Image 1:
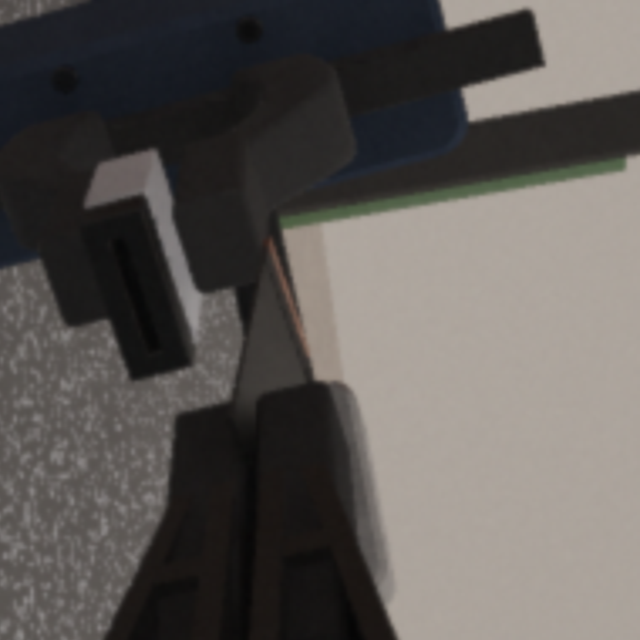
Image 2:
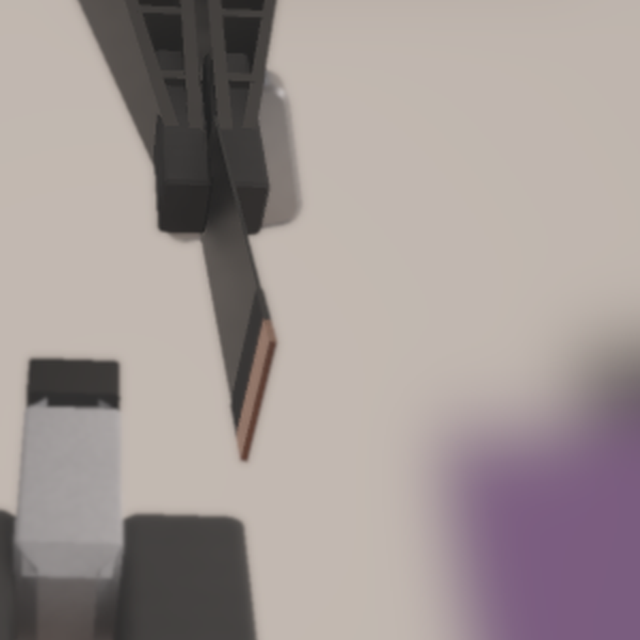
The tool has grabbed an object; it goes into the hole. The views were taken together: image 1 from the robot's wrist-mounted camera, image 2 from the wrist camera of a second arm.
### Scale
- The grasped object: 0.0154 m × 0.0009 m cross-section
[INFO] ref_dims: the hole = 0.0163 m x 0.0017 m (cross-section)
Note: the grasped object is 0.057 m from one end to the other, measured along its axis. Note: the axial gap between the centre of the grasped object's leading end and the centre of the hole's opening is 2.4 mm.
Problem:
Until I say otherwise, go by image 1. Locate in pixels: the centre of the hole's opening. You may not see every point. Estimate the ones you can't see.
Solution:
(136, 297)
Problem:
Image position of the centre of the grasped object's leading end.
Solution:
(286, 294)
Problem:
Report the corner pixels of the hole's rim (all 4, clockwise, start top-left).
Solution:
(110, 242), (123, 239), (161, 351), (148, 354)
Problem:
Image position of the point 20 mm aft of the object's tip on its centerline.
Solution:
(279, 349)
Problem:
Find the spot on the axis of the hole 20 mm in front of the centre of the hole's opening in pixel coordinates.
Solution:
(119, 374)
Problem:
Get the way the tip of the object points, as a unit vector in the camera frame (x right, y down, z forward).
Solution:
[0.06, -0.17, 0.98]
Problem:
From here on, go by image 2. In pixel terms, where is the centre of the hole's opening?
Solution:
(71, 439)
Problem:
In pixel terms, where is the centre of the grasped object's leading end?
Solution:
(258, 404)
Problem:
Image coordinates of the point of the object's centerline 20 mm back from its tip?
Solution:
(235, 302)
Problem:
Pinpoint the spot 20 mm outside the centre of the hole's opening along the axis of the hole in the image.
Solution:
(76, 312)
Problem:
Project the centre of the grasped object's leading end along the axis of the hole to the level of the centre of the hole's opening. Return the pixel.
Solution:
(260, 421)
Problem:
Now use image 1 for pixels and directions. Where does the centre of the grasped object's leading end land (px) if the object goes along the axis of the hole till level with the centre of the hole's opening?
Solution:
(286, 286)
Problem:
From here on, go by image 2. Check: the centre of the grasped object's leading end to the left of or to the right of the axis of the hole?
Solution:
right
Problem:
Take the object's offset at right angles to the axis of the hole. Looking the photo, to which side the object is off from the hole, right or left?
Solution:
Right
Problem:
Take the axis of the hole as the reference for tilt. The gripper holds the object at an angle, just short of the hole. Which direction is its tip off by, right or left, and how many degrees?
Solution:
Right, 1.8 degrees
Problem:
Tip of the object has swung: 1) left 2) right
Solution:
2
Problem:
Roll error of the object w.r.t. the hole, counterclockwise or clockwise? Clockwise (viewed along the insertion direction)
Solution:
counterclockwise
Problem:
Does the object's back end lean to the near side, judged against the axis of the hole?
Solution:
no
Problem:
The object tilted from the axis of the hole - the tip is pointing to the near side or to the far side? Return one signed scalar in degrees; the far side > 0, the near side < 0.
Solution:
-8.0
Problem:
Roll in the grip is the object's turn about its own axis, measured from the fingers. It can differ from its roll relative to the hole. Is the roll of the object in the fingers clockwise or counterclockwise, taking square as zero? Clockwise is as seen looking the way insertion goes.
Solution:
counterclockwise
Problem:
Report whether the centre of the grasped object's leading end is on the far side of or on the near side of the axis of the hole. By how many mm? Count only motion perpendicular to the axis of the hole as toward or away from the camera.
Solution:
1 mm to the near side
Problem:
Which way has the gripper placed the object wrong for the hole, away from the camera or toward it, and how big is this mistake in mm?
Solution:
Toward the camera, 1 mm.
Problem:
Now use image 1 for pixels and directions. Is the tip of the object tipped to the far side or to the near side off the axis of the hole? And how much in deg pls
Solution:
7.4° to the far side
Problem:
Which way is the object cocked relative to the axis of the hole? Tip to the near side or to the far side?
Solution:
far side
